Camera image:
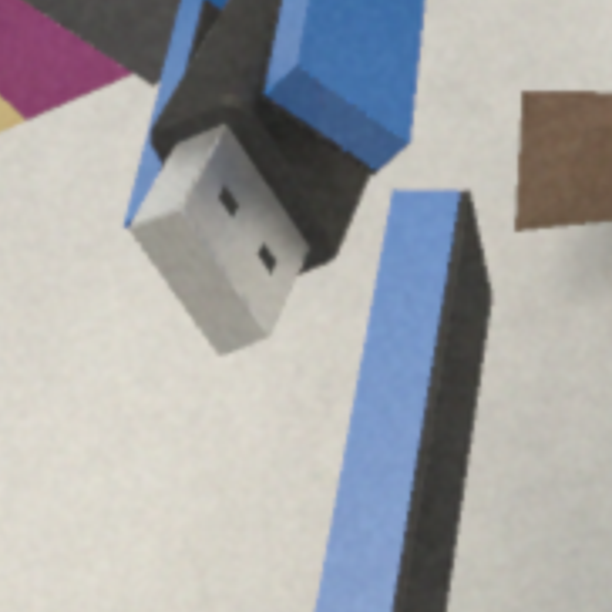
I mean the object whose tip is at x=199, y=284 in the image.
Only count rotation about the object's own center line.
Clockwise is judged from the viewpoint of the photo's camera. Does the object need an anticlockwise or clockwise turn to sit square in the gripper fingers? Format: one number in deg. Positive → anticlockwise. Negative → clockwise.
19
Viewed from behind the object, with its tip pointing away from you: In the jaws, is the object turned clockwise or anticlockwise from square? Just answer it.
anticlockwise
